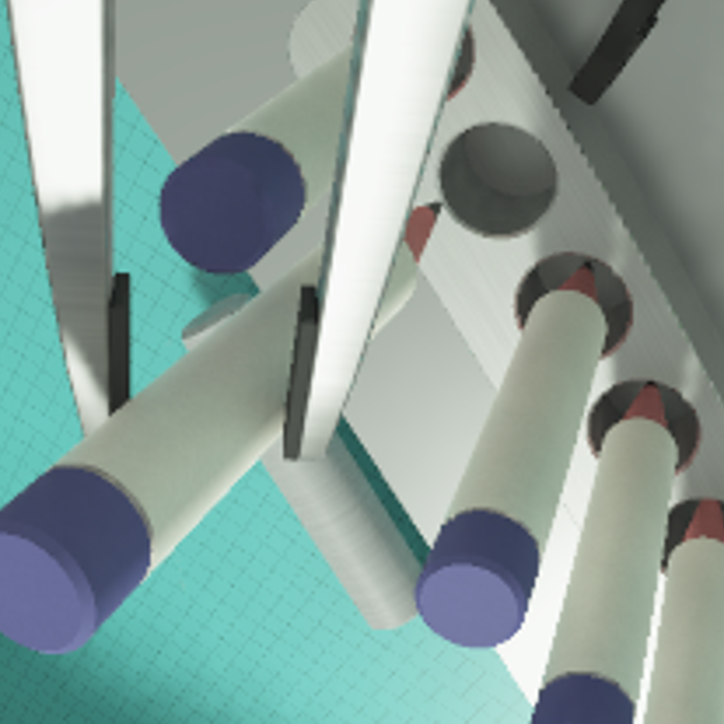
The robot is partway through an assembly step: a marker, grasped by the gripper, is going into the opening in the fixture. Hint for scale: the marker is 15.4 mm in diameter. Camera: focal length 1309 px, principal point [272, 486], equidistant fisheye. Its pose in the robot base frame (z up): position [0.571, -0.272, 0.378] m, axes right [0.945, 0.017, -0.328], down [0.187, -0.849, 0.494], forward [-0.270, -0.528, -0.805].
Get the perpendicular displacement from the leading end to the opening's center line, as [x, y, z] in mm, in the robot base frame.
[6.0, -2.4, 0.0]

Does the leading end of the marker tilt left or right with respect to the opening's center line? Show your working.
Leading end at [438, 204]
50 mm back along its center line: [334, 301]
If it were straight, that would be at [363, 311]
The difference has a component of 30.1 px left
At about 6.69 px/mm, that's 30.1 / 6.69 = 4.5 mm
Its tail end leans asin(4.5 / 50) = 5° that way, so its leading end points right
Final answer: right

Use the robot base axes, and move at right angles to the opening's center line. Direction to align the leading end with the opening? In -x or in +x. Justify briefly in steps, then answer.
Move right ≈ 6.0 mm, along [1.00, 0.02, 0.00]
Move down in the image ≈ 2.5 mm, along [0.02, -1.00, 0.00]
x: 6.0 × 1.0 + 2.5 × 0.02 = 6.0 mm
Final answer: +x

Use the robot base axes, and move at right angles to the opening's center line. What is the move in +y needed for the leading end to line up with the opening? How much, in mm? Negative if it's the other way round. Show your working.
Move right ≈ 6.0 mm, along [1.00, 0.02, 0.00]
Move down in the image ≈ 2.5 mm, along [0.02, -1.00, 0.00]
y: 6.0 × 0.02 + 2.5 × -1.0 = -2.4 mm
Final answer: -2.4

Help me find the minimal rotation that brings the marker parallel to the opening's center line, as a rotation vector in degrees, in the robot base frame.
[1, 5, 0]

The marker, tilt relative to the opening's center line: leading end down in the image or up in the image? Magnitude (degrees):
down, 1°

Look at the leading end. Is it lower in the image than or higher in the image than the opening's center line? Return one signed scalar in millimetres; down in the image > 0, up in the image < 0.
-2.5

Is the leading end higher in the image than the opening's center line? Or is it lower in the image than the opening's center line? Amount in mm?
higher, 2.5 mm

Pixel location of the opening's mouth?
[496, 180]

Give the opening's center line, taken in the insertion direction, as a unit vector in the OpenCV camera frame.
[0.33, -0.49, 0.81]

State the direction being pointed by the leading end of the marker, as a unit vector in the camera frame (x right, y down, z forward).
[0.41, -0.46, 0.79]

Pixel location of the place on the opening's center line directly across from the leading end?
[470, 222]

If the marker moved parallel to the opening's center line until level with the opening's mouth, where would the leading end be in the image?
[466, 164]
